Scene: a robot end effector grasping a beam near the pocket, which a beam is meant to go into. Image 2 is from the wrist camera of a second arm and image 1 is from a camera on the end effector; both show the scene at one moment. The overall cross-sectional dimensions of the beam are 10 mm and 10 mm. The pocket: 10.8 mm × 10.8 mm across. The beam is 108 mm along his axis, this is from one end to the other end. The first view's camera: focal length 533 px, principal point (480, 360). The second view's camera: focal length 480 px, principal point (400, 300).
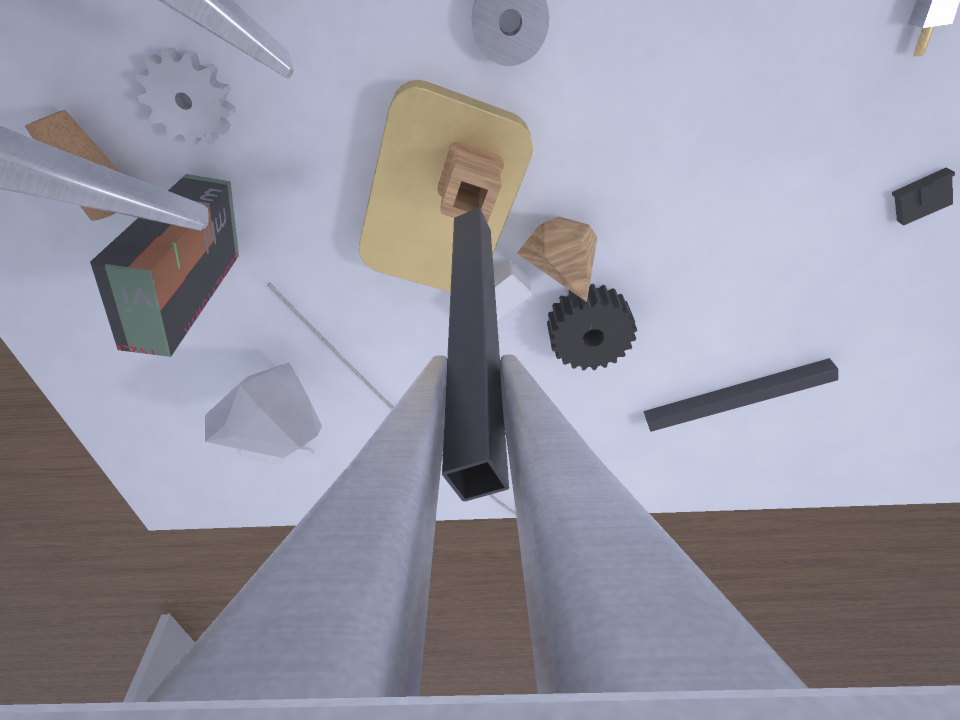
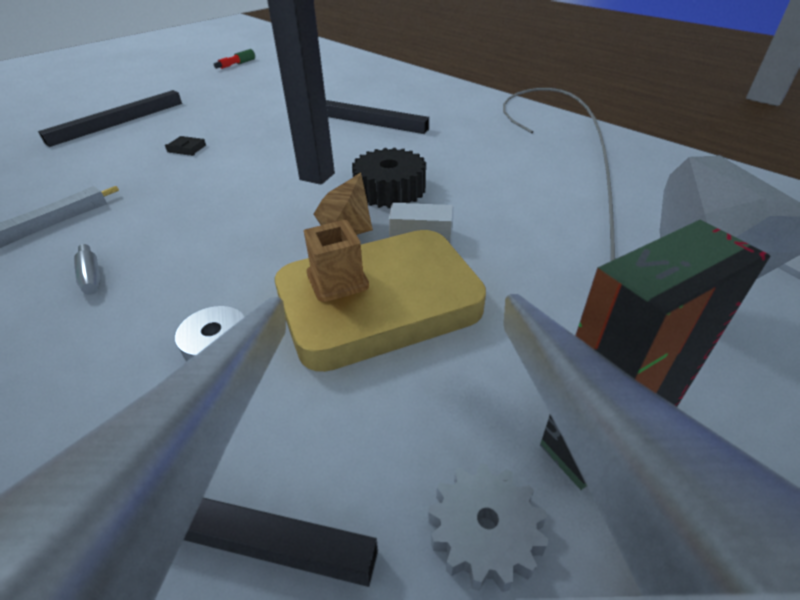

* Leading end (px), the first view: (472, 225)
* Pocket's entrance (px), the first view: (470, 198)
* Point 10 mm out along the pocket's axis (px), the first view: (470, 209)
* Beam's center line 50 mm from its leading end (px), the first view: (473, 306)
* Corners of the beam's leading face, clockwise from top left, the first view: (453, 218), (479, 206), (491, 231), (465, 242)
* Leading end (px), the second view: (317, 176)
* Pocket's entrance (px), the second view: (331, 236)
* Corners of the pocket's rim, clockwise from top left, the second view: (315, 232), (340, 226), (348, 240), (322, 246)
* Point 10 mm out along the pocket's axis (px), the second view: (328, 215)
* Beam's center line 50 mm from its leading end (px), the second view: (294, 24)
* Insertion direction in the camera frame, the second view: [0.02, 0.74, 0.67]
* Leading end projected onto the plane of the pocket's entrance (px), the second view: (326, 237)
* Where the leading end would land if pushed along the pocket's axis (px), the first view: (472, 193)
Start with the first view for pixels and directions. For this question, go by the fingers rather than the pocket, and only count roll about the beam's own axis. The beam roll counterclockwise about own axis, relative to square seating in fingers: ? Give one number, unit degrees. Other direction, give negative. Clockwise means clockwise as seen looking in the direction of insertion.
+24
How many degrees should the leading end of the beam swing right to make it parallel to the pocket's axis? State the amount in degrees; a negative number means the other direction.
0
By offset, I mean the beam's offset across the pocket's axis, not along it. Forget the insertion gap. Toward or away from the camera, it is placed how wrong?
Too much toward the camera
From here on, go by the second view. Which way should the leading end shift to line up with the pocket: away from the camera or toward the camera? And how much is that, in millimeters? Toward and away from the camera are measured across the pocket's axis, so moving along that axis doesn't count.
0 mm
